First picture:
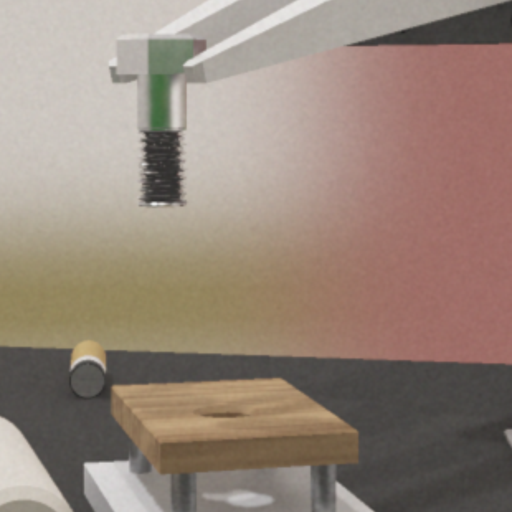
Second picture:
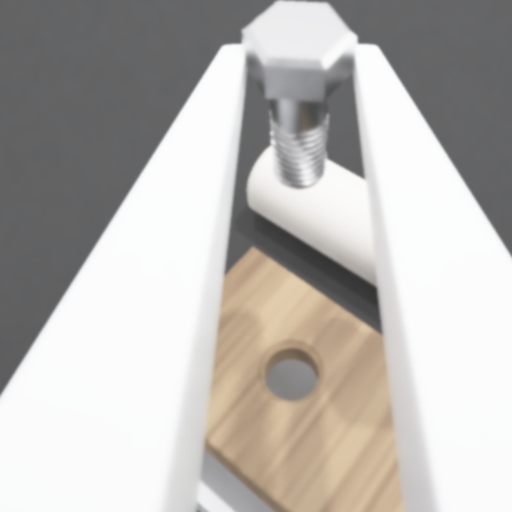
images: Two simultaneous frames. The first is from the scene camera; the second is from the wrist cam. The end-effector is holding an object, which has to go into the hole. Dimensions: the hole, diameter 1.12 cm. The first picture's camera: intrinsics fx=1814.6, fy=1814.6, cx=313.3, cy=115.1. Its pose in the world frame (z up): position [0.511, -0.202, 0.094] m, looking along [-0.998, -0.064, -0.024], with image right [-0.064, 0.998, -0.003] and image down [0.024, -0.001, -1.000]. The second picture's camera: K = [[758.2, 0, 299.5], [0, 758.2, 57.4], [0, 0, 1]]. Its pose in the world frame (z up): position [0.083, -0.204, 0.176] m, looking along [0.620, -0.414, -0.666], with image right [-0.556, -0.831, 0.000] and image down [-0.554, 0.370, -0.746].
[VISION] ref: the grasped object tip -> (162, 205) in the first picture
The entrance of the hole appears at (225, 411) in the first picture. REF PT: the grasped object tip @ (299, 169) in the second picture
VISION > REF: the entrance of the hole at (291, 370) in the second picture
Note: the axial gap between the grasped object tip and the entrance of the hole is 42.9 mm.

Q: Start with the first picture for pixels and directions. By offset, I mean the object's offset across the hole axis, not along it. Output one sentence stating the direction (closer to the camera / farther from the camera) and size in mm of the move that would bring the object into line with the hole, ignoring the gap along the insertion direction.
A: Move it 11.7 mm farther from the camera.

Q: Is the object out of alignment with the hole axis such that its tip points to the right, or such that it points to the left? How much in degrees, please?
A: 0°

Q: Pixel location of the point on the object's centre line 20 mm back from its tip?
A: (161, 103)

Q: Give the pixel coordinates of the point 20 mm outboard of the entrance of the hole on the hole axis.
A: (225, 313)

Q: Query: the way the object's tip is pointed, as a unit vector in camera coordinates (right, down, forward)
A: [0.00, 1.00, 0.02]

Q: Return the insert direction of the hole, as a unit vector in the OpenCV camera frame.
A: [0.00, 1.00, 0.02]

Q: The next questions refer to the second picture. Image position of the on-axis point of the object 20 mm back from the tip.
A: (299, 91)

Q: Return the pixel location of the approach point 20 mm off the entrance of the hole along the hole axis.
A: (290, 320)

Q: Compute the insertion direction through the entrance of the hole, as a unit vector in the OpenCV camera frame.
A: [0.00, 0.75, 0.67]

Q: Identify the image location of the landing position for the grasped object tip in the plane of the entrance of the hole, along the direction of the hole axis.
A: (299, 295)

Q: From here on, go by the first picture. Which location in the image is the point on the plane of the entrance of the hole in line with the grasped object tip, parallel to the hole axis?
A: (163, 423)
